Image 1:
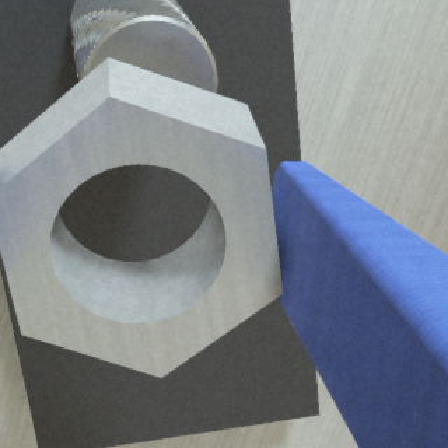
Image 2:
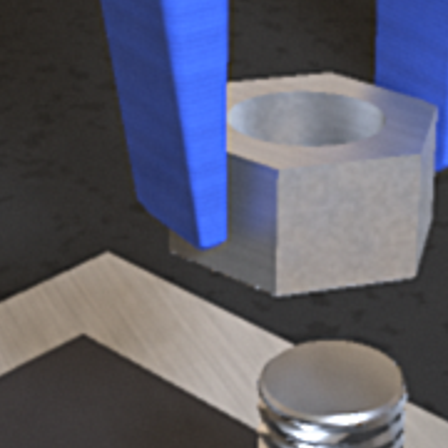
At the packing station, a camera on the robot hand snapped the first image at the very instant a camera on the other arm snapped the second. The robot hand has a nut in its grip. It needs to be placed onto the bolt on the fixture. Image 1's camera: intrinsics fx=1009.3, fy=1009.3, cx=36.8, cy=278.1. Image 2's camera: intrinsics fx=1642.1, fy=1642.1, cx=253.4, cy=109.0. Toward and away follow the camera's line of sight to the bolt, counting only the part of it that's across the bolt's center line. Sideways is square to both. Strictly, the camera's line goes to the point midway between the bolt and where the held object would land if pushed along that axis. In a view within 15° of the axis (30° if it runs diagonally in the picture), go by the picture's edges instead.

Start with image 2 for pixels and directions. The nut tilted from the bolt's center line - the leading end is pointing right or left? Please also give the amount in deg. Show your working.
Leading end at x=303, y=237
10 mm back along its center line: x=305, y=149
If it were straight, that would be at x=303, y=152
The difference has a component of 1.9 px right
At about 9.58 px/mm, that's 1.9 / 9.58 = 0.2 mm
Its back end leans asin(0.2 / 10) = 1° that way, so its leading end points left
Final answer: 1° left

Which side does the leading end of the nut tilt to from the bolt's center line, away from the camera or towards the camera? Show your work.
Leading end at x=303, y=237
10 mm back along its center line: x=305, y=149
If it were straight, that would be at x=303, y=152
The difference has a component of 2.9 px away from the camera
At about 4.12 px/mm, that's 2.9 / 4.12 = 0.7 mm
Its back end leans asin(0.7 / 10) = 4° that way, so its leading end points towards the camera
Final answer: Towards

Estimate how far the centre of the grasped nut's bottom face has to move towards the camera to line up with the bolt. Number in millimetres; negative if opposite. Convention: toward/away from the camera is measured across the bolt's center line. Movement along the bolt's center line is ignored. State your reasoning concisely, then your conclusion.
Image 2: leading end at x=303, y=237, bolt at x=332, y=377
Image 1: leading end at x=132, y=192, bolt at x=150, y=85
Let g be the gap along the axis, d the offset away from image 2's camera, and s the offset to the right in image 2
s ≈ -3.1 mm
In image 2 it looks 14.7 mm out along the axis: 0.84 g + 0.55 d + 0.01 s = 14.7
In image 1 it looks -6.2 mm across the axis (right is positive): -0.9 d - 0.44 s = -6.2
Solving: g = 12.0 mm, d = 8.4 mm
Final answer: 8.4
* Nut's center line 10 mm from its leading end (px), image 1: x=136, y=231
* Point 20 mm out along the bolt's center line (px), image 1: x=172, y=135
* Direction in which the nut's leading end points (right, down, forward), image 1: [0.05, -0.45, 0.89]
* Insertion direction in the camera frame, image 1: [-0.01, -0.42, 0.91]
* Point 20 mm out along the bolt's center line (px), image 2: x=333, y=208
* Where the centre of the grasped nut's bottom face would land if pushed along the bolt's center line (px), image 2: x=303, y=334
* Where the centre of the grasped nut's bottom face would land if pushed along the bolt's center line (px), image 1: x=123, y=157

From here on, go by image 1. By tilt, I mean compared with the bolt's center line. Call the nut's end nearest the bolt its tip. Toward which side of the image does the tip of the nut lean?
Right
